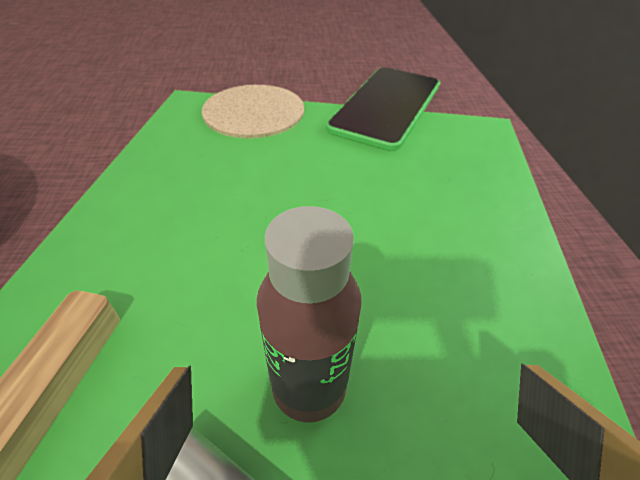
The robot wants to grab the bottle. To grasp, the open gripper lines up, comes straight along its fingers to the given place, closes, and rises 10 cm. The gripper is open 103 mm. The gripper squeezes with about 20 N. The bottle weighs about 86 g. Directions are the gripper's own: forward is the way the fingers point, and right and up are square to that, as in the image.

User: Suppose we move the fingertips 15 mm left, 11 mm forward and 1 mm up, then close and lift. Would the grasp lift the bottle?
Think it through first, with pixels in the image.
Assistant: Open fingertips: (158, 377) and (459, 375)
Their height above the table: 72 mm
Way in: clear.
Between the pads: nothing. They close 3 mm short of it.
Answer: No
